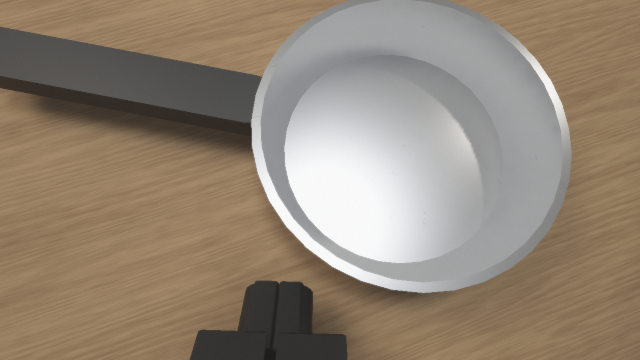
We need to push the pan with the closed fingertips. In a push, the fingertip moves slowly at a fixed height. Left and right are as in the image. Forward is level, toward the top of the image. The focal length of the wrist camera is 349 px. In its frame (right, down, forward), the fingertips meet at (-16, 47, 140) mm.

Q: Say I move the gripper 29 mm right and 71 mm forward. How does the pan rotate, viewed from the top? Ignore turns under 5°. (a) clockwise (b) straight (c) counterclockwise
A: a
